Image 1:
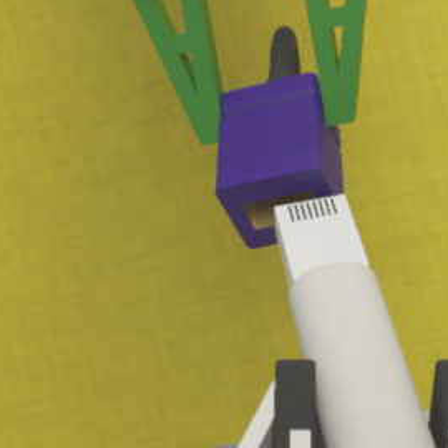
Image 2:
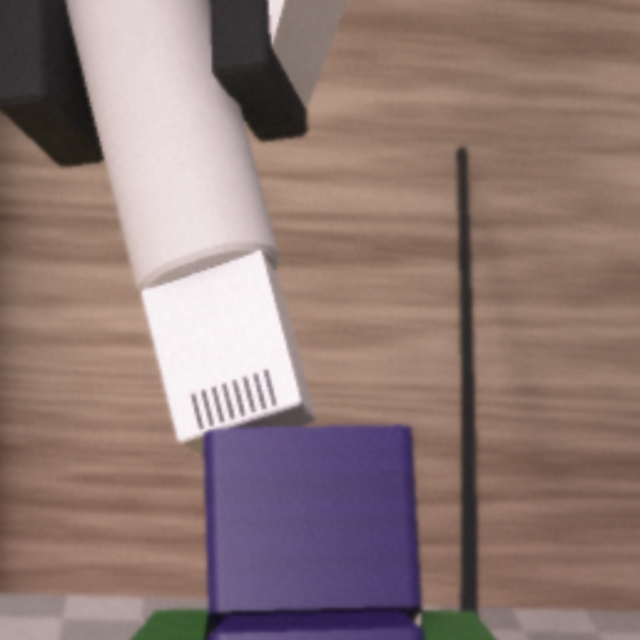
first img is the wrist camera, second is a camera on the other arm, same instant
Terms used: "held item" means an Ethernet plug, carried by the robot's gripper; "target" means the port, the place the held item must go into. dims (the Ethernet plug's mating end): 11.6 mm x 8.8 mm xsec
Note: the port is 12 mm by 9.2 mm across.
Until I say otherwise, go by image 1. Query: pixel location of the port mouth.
(282, 210)
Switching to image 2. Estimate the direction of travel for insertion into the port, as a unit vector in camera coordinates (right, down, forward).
[0.04, 0.98, -0.19]
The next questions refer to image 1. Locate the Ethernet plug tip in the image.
(309, 213)
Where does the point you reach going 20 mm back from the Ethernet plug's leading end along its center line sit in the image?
(339, 313)
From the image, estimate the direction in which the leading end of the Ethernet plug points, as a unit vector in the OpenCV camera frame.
[-0.23, -0.60, 0.77]
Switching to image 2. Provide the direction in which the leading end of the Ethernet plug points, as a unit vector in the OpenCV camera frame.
[0.25, 0.96, -0.16]
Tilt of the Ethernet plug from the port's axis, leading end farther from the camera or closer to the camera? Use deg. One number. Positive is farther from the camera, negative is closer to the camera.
1.7
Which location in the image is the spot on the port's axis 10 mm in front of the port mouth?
(299, 356)
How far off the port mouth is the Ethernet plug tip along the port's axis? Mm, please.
2.4 mm
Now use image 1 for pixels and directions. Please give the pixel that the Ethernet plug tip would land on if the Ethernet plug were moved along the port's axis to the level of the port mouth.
(309, 201)
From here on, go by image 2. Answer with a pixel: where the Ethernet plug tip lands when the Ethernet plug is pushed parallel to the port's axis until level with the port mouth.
(250, 457)
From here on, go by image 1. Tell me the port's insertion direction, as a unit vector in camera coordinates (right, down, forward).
[-0.04, -0.68, 0.74]
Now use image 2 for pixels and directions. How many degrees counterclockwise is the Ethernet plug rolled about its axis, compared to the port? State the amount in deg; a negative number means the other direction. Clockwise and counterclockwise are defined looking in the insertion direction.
-16.6
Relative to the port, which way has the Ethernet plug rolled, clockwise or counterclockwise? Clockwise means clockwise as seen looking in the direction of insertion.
Clockwise
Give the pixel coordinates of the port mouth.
(303, 458)
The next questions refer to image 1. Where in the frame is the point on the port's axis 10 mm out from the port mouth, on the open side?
(282, 260)
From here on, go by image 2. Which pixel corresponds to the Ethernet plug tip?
(249, 432)
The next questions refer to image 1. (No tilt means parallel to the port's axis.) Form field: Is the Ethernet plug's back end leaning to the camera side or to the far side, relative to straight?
The back end leans 4.6° to the camera side.
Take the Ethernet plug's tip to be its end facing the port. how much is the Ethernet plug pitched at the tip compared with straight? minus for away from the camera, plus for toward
-4.6°
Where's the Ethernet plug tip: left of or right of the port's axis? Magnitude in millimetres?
4.5 mm right
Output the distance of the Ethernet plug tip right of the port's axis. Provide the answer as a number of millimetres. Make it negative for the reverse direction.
4.5
